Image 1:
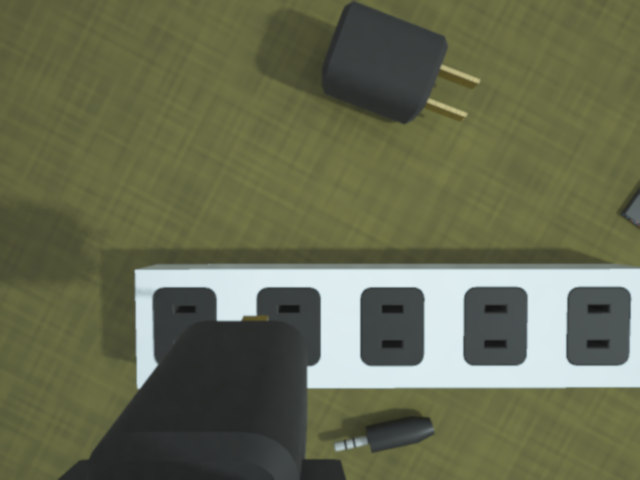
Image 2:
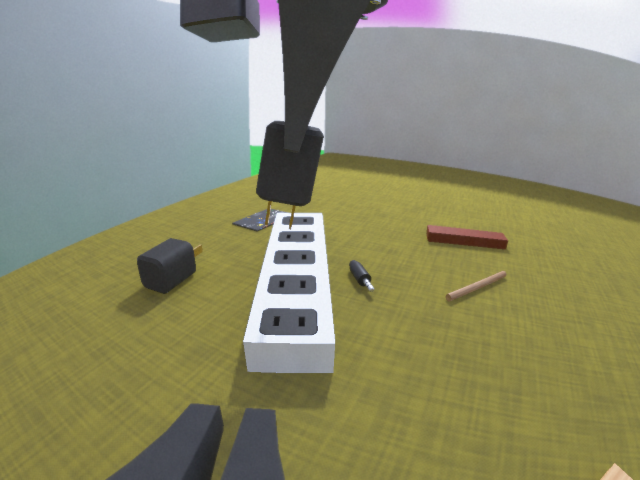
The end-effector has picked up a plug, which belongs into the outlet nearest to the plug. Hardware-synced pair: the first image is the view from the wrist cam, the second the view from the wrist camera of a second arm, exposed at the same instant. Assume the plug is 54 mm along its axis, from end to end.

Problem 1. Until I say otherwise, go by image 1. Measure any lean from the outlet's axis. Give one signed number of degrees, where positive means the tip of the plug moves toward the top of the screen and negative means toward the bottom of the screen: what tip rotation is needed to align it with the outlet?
-11

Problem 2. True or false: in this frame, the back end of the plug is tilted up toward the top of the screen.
False

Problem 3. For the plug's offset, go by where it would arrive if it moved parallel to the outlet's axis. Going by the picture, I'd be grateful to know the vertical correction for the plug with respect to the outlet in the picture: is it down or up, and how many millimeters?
Down, 6.5 mm

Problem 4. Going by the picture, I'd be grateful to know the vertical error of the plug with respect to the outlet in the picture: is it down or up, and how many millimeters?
Up, 6.5 mm

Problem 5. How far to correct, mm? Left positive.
-5.3 mm

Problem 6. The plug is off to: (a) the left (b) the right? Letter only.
a
